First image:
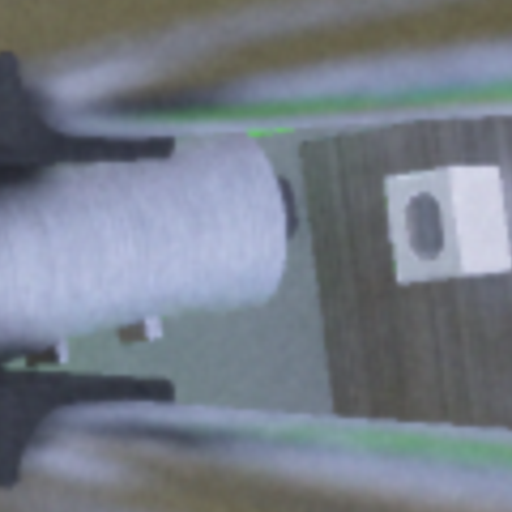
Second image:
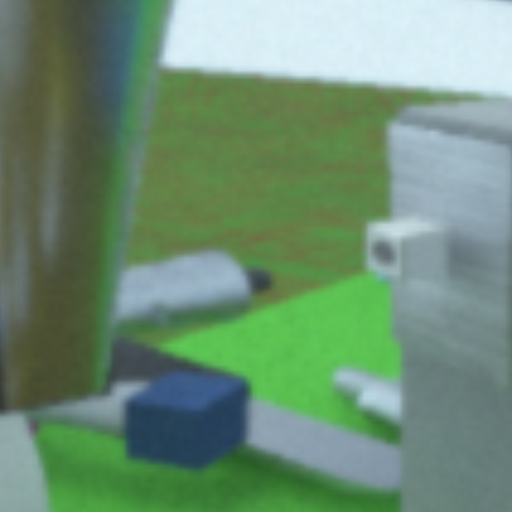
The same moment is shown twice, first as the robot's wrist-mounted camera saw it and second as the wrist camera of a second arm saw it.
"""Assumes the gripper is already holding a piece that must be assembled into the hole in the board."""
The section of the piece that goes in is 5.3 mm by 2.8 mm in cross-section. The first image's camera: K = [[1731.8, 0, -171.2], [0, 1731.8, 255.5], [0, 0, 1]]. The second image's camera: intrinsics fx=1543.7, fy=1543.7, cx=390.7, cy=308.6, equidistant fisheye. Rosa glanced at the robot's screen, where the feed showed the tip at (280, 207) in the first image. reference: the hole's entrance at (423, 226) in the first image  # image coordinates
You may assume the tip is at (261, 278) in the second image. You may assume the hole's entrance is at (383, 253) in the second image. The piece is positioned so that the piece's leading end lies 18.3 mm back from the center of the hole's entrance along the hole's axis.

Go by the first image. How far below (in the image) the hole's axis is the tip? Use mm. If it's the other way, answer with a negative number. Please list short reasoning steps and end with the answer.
Tip at (280, 207), hole at (423, 226)
Gap along the axis ≈ 18.3 mm
Pushed straight in, it lands at (404, 199)
Its miss has a component of 27.6 px toward the top of the picture
Scale that way ≈ 11.72 px/mm
Offset = 27.6 / 11.72 = 2.4 mm
Answer: -2.4

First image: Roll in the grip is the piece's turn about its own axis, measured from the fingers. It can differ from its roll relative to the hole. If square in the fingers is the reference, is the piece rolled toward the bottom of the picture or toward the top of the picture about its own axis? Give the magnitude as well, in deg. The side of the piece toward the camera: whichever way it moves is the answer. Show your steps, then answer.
Across its tip, its midline runs from (275, 174) to (286, 240)
Square in the fingers, that would run from (278, 174) to (283, 240)
So it's rolled about 7° toward the top of the picture
Answer: 7° up

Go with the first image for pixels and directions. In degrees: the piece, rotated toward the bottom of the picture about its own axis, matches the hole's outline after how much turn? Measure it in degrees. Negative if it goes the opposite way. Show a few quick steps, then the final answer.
Across its tip, its midline runs from (275, 174) to (286, 240)
Matched to the hole, that would run from (275, 174) to (286, 240)
So it's rolled about 0°
Answer: 0

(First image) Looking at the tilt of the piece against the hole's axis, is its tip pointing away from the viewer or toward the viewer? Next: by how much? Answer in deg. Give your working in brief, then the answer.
If it were straight, the piece would be seen about 34° from end-on
It's seen about 34° from end-on
Its rear end leans 34 - 34 = 0°
Answer: 0°

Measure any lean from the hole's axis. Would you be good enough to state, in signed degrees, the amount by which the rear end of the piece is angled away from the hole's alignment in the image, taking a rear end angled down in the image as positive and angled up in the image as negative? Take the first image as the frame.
+4°

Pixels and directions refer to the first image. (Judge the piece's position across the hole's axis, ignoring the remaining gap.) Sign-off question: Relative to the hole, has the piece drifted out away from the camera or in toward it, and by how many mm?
Out away from the camera, 1.6 mm

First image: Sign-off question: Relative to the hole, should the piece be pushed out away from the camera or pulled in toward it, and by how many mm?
In toward the camera, 1.6 mm
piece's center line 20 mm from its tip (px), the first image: (121, 237)
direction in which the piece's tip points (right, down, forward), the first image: [0.74, -0.13, 0.66]
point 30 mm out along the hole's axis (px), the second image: (192, 284)
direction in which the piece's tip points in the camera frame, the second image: [0.78, -0.16, 0.60]
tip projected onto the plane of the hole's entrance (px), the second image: (374, 260)
